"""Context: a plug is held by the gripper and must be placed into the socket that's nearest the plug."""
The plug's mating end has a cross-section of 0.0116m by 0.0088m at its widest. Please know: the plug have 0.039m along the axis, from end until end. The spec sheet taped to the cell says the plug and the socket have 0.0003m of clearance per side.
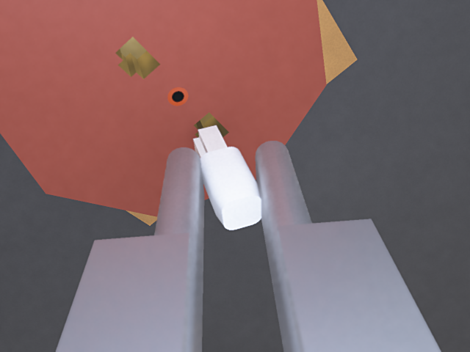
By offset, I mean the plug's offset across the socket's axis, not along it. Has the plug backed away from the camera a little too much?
Yes
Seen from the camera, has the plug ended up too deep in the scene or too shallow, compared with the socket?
Too deep
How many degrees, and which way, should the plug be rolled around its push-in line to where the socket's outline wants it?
32° counterclockwise.
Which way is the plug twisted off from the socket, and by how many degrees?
Clockwise, 32°
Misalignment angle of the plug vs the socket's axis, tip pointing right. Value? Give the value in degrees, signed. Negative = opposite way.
0
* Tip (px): (208, 140)
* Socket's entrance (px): (211, 128)
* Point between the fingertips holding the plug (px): (229, 173)
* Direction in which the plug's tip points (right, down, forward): [-0.30, -0.61, 0.74]
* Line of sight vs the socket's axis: 36°
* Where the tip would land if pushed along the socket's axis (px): (206, 134)
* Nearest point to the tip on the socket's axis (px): (214, 134)
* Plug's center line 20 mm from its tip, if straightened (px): (224, 174)
